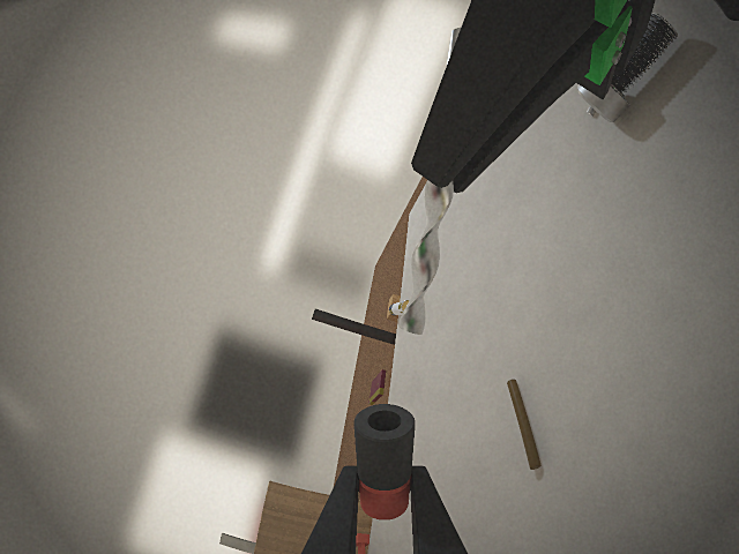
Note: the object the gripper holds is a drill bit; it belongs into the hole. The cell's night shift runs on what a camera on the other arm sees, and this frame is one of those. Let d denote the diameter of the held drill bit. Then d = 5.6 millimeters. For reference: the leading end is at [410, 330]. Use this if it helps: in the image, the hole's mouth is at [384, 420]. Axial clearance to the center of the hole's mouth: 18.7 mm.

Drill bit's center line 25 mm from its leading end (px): [435, 212]
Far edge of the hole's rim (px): [385, 410]
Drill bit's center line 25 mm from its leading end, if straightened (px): [412, 210]
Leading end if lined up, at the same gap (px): [384, 344]
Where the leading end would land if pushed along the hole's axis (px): [407, 401]
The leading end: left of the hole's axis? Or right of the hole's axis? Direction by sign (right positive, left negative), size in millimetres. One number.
5.2
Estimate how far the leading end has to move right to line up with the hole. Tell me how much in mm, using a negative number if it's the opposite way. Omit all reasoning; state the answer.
-5.2
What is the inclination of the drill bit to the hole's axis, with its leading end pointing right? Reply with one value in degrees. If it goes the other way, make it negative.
-9.9
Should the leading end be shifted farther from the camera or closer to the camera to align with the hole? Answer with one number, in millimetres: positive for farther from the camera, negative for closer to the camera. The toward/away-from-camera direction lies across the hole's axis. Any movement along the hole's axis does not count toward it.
-7.5
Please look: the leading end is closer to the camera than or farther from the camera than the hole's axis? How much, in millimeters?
Farther, 7.5 mm
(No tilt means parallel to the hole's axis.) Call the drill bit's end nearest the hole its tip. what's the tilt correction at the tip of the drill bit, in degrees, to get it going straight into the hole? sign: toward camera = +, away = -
+3.0°
